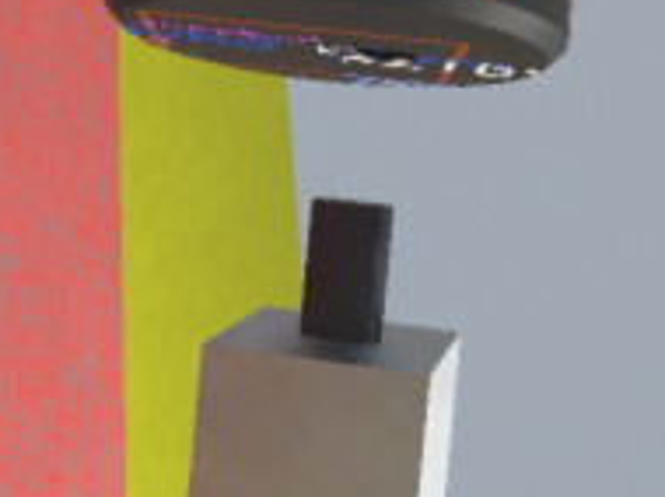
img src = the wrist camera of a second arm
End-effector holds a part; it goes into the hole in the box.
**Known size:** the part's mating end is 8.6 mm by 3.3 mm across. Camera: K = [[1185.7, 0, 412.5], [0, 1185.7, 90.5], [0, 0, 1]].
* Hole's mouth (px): (369, 53)
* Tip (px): (353, 201)
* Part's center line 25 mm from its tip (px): (329, 444)
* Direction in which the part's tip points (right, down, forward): [0.10, -1.00, -0.02]
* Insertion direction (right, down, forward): [0.09, -0.98, 0.16]
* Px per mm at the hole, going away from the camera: 2.1
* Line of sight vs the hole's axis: 79°
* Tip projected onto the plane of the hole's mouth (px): (364, 85)

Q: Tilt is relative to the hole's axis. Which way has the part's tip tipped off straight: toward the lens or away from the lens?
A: Toward the lens, by 10°.

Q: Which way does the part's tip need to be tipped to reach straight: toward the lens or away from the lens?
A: Away from the lens, by 10°.

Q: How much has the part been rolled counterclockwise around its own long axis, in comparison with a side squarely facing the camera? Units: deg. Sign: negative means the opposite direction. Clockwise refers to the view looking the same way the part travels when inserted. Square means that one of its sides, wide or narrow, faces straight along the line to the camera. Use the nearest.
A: 12

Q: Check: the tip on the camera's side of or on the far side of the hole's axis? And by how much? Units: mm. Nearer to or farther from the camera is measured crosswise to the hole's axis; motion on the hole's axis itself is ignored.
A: Far side, 18.0 mm

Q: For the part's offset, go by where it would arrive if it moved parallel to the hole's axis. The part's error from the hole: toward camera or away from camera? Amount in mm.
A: Away from camera, 18.0 mm.

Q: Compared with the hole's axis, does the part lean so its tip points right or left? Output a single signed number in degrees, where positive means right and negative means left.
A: 0

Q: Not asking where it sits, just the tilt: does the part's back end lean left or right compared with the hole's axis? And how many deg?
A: 0°
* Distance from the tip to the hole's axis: 18.0 mm
